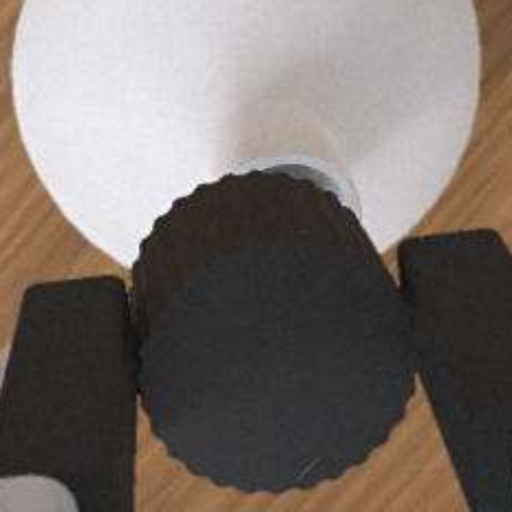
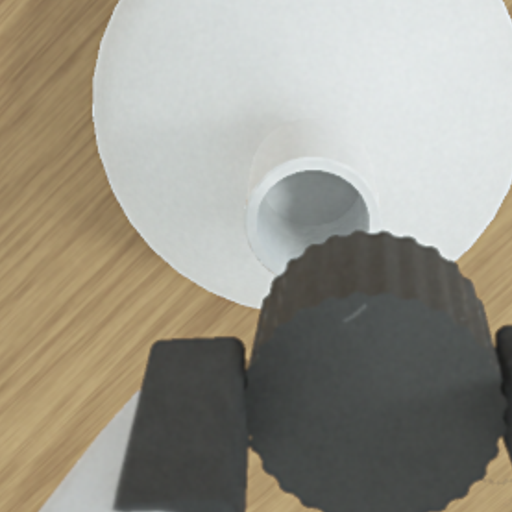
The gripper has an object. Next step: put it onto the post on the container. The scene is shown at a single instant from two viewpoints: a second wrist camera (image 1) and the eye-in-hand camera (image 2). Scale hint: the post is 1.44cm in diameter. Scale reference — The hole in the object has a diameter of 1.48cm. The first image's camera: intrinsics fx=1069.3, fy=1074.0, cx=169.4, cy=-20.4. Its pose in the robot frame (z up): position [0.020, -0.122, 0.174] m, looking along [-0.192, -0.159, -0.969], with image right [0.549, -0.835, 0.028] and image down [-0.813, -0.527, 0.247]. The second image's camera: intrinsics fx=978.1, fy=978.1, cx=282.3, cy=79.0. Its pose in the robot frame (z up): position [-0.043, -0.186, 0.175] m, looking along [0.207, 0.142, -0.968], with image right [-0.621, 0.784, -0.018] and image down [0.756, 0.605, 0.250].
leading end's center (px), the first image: x=253, y=286
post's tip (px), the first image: x=288, y=220
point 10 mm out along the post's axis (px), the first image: x=304, y=273
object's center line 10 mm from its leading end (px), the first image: x=277, y=359
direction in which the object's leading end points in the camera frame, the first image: [-0.09, -0.24, 0.97]
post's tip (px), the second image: x=313, y=223
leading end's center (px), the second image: x=372, y=336
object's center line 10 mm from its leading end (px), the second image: x=372, y=401
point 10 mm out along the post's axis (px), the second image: x=314, y=265
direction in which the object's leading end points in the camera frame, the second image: [0.08, -0.25, 0.96]
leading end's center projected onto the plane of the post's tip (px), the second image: x=360, y=254
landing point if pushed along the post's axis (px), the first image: x=234, y=192

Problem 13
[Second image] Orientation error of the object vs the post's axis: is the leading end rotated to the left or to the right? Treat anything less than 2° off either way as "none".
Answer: right

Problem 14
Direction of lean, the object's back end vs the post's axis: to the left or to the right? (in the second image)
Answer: left

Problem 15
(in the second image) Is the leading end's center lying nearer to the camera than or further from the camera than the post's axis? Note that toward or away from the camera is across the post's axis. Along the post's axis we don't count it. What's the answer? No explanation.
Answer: further

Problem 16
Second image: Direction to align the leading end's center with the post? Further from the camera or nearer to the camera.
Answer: nearer

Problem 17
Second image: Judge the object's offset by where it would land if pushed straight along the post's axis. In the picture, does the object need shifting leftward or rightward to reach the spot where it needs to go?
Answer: It needs shifting leftward.
